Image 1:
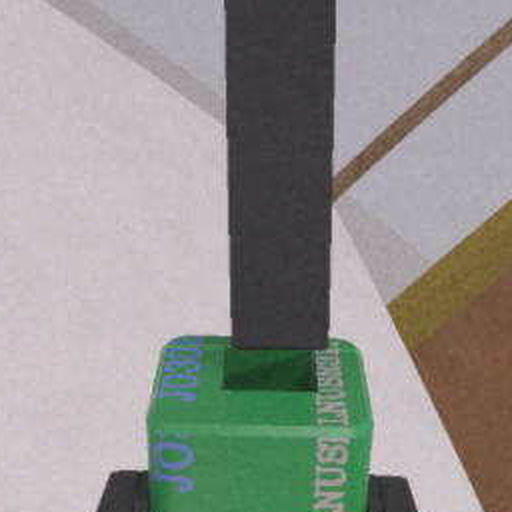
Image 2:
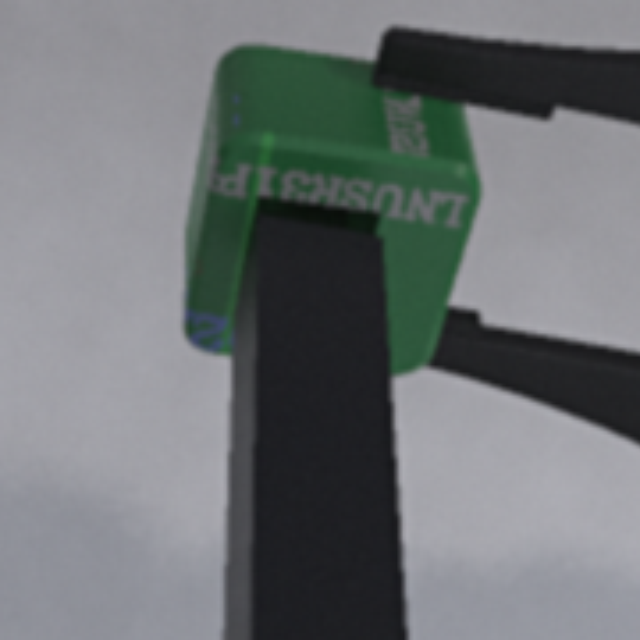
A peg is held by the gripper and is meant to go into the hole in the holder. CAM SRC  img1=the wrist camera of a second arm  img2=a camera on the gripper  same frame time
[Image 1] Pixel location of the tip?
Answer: (281, 333)
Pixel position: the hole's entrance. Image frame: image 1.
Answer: (269, 368)
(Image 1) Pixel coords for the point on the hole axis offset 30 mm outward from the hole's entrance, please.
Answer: (274, 201)
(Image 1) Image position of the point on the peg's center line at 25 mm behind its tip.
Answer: (281, 190)
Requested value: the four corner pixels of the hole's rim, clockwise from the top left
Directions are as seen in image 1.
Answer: (224, 347), (315, 349), (318, 392), (220, 390)
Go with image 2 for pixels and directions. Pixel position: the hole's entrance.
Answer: (308, 253)
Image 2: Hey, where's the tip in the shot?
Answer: (306, 270)
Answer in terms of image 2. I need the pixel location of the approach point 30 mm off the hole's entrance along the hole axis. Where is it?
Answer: (317, 398)
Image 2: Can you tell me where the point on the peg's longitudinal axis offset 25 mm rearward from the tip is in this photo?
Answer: (308, 398)
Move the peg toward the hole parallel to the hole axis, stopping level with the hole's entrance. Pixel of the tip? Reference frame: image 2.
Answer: (305, 241)
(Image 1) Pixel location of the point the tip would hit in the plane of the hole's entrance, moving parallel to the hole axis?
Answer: (280, 367)
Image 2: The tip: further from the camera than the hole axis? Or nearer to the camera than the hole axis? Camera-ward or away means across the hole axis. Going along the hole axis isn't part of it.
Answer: nearer
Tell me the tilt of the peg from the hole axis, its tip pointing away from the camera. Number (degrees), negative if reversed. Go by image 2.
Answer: -1
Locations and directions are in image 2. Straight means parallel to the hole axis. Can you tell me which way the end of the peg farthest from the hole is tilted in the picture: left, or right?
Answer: Left
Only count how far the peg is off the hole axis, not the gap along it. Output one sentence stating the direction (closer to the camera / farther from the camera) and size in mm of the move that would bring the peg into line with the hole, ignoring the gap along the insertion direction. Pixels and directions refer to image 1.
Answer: Move it 0.8 mm closer to the camera.
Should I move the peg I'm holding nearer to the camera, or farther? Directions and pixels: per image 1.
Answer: I should move it nearer.
